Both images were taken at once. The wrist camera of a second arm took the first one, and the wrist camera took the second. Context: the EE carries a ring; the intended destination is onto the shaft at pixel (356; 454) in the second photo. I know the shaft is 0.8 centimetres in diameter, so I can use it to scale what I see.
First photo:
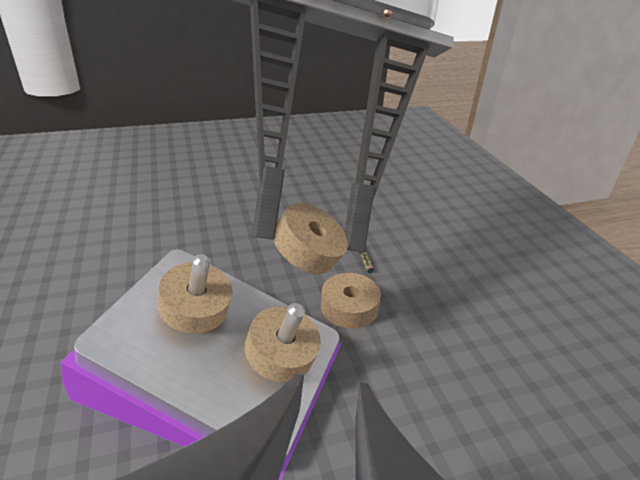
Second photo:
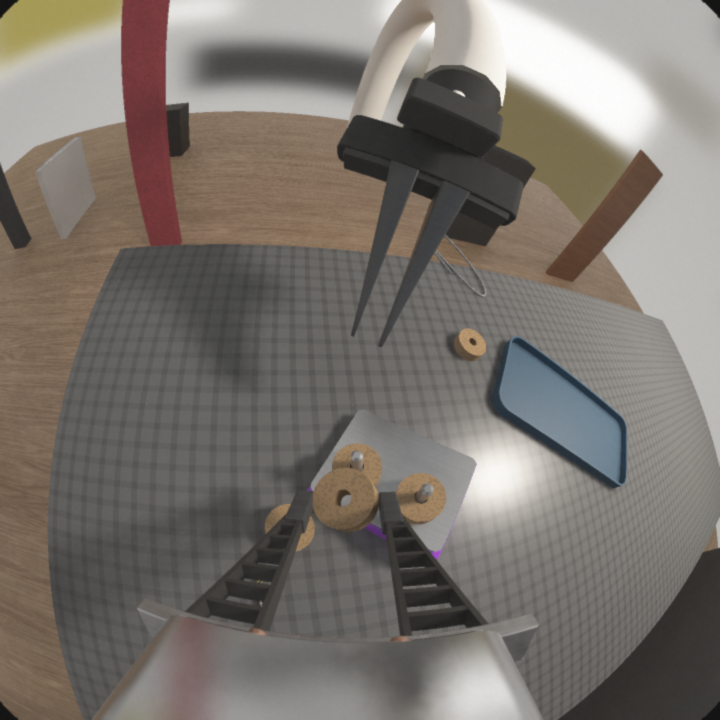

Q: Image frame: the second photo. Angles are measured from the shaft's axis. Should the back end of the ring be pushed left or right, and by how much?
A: Right, 14°
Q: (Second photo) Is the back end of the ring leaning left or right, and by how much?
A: Left, 14°
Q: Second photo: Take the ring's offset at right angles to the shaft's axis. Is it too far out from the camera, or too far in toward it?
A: Too far in toward the camera, 33 mm.
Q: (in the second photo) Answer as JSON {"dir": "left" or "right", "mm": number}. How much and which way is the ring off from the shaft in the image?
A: {"dir": "left", "mm": 6}
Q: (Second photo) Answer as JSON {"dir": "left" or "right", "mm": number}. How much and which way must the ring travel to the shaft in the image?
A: {"dir": "right", "mm": 6}
